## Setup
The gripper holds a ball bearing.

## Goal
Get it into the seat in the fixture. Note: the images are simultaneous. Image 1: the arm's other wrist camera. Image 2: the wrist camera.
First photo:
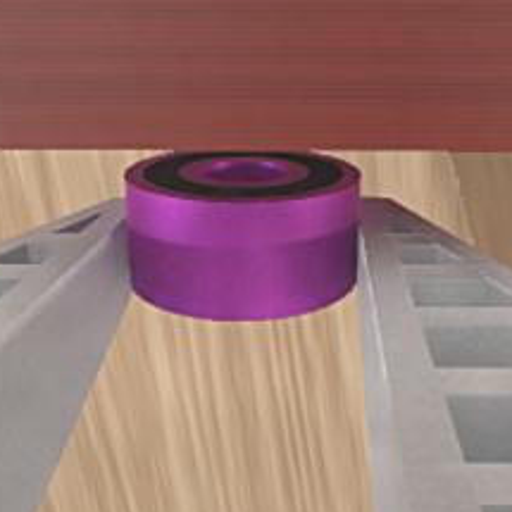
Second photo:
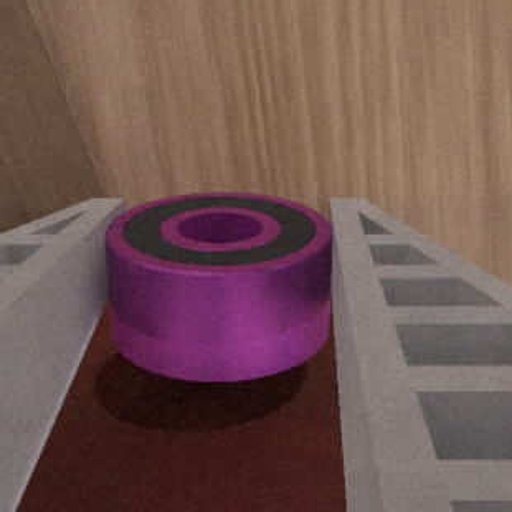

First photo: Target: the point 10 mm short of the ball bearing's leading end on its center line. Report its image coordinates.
(244, 245)

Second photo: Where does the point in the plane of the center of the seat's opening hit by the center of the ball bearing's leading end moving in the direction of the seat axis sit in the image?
(224, 384)

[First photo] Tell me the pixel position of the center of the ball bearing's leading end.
(244, 171)

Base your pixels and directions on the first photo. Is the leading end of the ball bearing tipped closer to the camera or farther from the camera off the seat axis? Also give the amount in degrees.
farther, 1°

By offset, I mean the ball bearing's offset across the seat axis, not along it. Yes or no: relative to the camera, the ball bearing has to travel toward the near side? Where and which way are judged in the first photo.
No

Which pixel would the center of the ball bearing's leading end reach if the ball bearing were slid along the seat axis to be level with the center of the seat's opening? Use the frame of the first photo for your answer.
(241, 94)

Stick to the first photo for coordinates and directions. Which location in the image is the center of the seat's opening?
(276, 89)

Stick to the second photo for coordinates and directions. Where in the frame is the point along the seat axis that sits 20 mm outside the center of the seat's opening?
(194, 244)

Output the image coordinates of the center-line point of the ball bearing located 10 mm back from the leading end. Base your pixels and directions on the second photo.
(221, 257)

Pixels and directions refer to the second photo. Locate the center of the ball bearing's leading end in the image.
(221, 323)

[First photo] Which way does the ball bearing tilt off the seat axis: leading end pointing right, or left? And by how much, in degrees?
right, 1°

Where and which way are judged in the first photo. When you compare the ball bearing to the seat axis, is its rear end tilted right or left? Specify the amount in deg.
left, 1°

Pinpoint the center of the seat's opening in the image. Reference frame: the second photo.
(199, 369)

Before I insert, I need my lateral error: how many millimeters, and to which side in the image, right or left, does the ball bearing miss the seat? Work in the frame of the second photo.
3.4 mm, right

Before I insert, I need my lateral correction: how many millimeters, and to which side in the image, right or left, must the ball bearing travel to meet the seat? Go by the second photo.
3.4 mm, left
